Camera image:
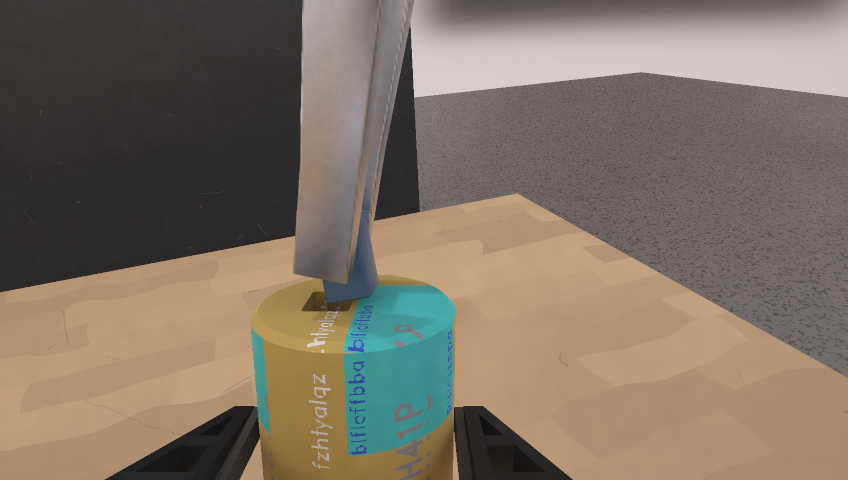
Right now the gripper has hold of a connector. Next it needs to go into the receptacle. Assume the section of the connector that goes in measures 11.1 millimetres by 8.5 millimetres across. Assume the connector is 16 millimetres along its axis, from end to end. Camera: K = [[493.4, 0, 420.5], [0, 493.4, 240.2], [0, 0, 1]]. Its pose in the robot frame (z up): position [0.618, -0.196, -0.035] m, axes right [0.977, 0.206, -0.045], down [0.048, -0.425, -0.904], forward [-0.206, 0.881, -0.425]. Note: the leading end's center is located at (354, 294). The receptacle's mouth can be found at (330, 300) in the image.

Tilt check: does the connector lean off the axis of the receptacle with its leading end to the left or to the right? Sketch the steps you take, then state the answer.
Leading end at (354, 294)
10 mm back along its center line: (344, 244)
If it were straight, that would be at (352, 244)
The difference has a component of 8.3 px to the left
At about 5.25 px/mm, that's 8.3 / 5.25 = 1.6 mm
Its back end leans asin(1.6 / 10) = 9° that way, so its leading end points to the right
So: Right

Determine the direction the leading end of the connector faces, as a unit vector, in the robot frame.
[0.20, -0.27, -0.94]

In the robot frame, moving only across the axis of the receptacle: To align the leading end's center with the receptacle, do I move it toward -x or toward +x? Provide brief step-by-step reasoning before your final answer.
Move to the right ≈ -4.8 mm, along [0.93, 0.36, -0.08]
Move further from the camera ≈ 0.6 mm, along [-0.37, 0.91, -0.20]
x: -4.8 × 0.93 + 0.6 × -0.37 = -4.7 mm
So: -x

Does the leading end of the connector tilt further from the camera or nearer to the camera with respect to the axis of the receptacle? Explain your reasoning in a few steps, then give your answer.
If it were straight, the connector would be seen about 71° from end-on
It's seen about 79° from end-on
Its back end leans 79 - 71 = 8° further from the camera, so its leading end points nearer to the camera
So: Nearer

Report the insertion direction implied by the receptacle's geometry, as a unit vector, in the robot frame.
[0.00, -0.21, -0.98]

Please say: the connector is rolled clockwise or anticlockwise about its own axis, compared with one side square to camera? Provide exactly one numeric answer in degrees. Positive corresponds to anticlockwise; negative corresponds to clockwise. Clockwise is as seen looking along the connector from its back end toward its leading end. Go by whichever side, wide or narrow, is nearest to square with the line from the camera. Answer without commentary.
-15

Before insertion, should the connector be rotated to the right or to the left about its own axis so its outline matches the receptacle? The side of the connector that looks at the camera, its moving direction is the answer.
Right

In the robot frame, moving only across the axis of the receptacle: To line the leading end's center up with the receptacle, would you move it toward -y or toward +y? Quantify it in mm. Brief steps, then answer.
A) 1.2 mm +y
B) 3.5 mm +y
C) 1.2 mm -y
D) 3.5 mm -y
Move to the right ≈ -4.8 mm, along [0.93, 0.36, -0.08]
Move further from the camera ≈ 0.6 mm, along [-0.37, 0.91, -0.20]
y: -4.8 × 0.36 + 0.6 × 0.91 = -1.2 mm
So: C

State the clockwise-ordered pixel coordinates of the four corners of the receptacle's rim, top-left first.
(313, 291), (356, 291), (348, 311), (300, 311)

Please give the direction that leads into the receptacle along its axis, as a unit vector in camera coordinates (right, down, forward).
[0.00, 0.97, 0.23]

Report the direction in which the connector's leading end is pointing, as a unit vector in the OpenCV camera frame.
[0.18, 0.98, 0.12]

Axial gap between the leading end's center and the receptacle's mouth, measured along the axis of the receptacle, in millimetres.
1.3 mm

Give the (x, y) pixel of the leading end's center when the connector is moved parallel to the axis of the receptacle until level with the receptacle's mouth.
(354, 300)
